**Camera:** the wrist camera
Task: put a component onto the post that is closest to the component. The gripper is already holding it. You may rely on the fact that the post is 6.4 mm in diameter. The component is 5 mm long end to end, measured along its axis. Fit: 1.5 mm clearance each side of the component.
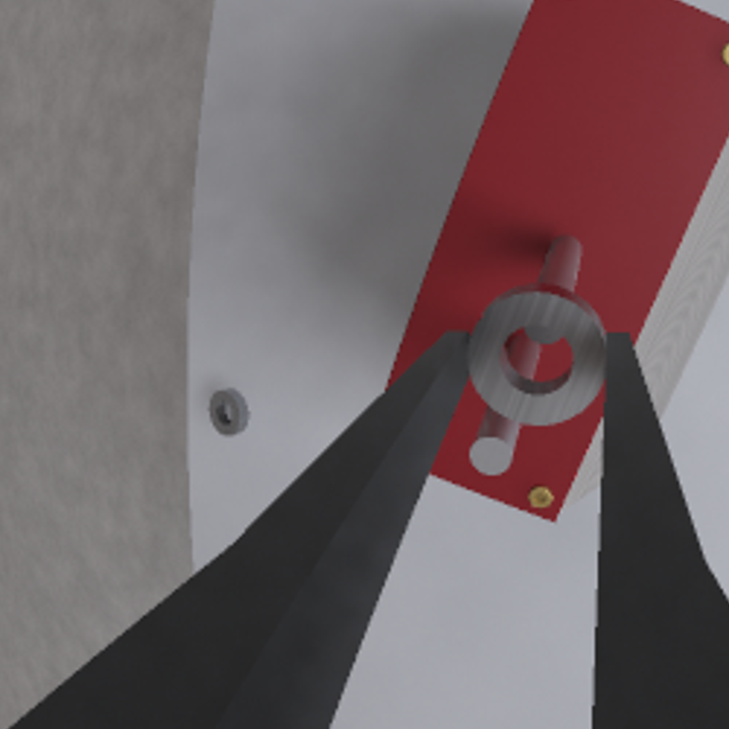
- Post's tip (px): (544, 322)
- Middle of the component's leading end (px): (540, 348)
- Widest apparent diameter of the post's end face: 45 px
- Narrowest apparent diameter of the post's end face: 43 px
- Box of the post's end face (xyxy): [522, 301, 567, 344]
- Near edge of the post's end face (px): (550, 302)
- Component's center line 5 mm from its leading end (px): (536, 359)
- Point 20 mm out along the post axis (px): (531, 368)
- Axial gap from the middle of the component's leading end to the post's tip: 8.2 mm
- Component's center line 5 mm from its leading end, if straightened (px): (536, 359)
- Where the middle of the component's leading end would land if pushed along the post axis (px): (545, 330)
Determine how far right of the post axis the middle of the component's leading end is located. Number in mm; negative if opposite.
+0.3
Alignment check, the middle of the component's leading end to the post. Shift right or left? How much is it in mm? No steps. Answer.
Left, 0.3 mm
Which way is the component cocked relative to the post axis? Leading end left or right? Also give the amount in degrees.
0.0°
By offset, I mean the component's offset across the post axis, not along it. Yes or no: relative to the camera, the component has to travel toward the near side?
Yes
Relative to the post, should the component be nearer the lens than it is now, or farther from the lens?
Nearer
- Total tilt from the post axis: 0.0°
